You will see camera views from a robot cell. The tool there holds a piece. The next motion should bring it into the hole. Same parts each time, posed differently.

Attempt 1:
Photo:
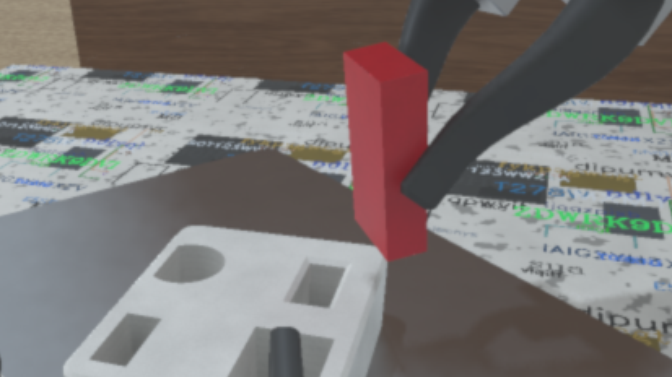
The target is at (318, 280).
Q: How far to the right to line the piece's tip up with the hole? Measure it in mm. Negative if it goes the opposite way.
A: -24
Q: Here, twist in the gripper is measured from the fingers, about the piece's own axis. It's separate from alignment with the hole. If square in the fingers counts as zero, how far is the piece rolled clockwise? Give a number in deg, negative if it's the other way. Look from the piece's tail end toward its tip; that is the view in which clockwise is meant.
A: 4.8
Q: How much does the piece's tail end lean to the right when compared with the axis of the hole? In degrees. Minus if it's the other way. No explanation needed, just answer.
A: -6.5
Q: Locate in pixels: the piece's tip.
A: (389, 234)
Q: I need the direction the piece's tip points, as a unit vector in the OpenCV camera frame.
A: [0.18, 0.77, 0.62]

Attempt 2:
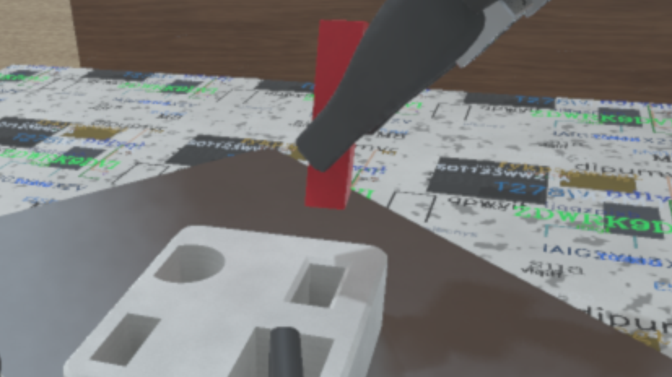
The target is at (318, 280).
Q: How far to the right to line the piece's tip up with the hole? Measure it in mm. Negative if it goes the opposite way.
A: -3
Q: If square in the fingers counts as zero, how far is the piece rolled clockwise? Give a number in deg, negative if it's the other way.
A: -20.8
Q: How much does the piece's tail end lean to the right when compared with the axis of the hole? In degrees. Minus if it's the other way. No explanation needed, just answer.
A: 3.2
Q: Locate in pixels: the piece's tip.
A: (328, 198)
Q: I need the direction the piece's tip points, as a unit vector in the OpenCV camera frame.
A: [-0.03, 0.91, 0.40]

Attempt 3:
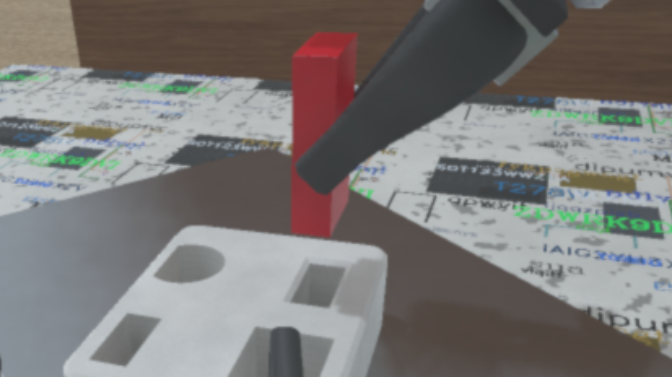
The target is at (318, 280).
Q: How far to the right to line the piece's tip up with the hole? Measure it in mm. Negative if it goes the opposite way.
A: 0
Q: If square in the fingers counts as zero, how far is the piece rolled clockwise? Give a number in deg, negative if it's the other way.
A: 0.0
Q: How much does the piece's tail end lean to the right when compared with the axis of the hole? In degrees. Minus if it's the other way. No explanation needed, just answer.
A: 0.0
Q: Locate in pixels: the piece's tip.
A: (320, 216)
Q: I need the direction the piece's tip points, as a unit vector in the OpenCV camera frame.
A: [0.05, 0.82, 0.57]

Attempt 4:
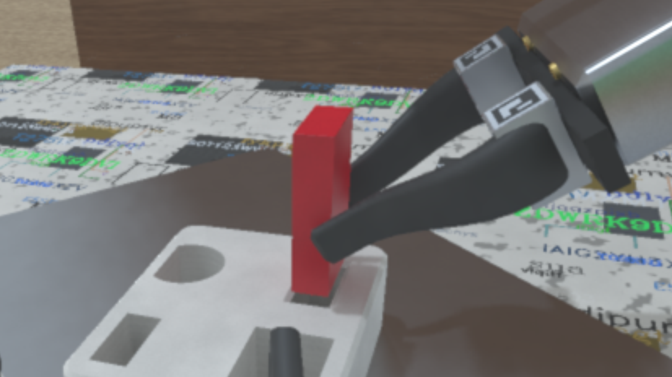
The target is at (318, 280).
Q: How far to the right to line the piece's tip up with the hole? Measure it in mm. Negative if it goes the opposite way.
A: 0
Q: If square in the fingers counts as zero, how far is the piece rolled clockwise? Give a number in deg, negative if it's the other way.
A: 12.9
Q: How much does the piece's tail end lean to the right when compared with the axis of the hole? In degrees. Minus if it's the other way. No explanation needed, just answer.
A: 0.0
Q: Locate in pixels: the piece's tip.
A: (319, 274)
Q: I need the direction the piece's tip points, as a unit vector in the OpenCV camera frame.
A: [0.05, 0.82, 0.57]

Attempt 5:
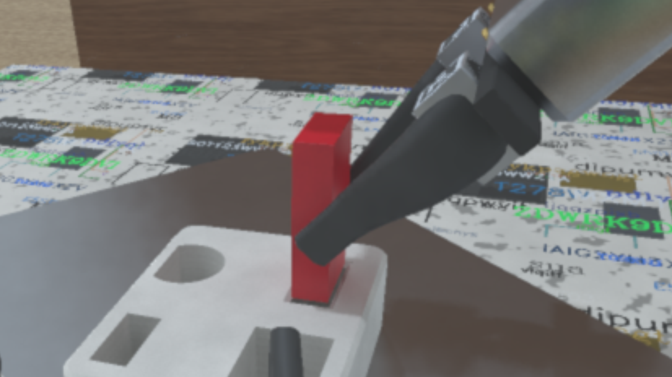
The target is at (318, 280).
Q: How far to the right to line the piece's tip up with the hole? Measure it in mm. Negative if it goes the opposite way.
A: 0
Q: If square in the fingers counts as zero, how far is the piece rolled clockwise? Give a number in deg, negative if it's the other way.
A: 0.0
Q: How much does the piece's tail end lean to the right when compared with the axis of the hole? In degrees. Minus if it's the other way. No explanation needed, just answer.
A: 0.0
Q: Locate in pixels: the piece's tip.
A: (318, 279)
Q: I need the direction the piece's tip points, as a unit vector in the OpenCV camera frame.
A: [0.05, 0.82, 0.57]

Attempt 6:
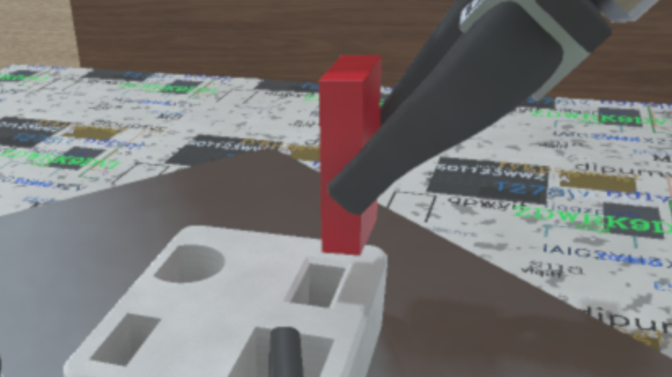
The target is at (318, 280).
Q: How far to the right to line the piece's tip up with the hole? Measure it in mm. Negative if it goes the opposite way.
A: -11
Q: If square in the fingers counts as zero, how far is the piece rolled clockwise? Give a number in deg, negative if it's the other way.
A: 3.8
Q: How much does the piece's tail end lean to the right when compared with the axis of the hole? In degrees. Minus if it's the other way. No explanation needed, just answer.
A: -2.6
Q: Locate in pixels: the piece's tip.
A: (350, 235)
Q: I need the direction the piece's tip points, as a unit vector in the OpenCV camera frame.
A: [0.09, 0.83, 0.56]

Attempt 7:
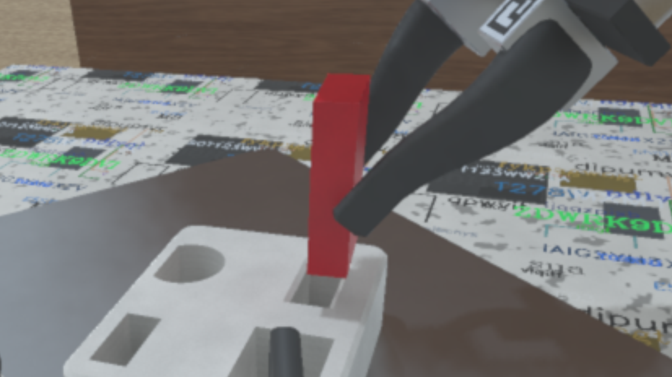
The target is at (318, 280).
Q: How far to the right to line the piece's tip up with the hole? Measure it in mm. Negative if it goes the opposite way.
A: -5
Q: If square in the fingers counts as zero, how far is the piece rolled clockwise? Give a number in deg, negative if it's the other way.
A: 19.5
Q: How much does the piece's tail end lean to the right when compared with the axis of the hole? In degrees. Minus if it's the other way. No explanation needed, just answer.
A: 0.7
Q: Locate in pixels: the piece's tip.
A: (333, 255)
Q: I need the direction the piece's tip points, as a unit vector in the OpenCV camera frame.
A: [0.04, 0.82, 0.57]

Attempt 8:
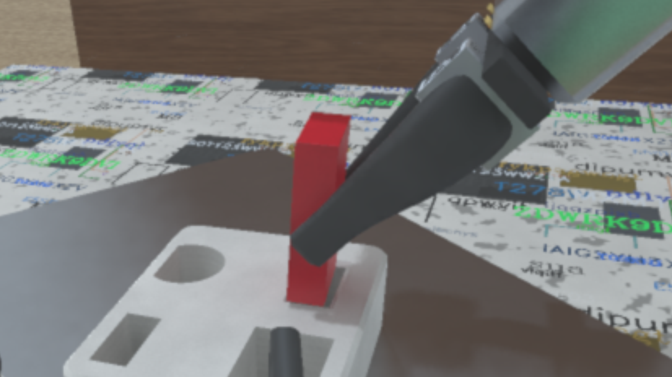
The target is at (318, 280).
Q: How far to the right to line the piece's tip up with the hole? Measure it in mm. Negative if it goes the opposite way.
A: 3
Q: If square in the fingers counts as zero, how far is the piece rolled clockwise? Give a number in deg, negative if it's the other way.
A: -3.4
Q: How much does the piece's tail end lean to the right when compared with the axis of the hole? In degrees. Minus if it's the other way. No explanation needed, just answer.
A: 2.7
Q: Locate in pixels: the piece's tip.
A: (312, 282)
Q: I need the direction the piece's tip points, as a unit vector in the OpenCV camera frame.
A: [0.00, 0.81, 0.58]
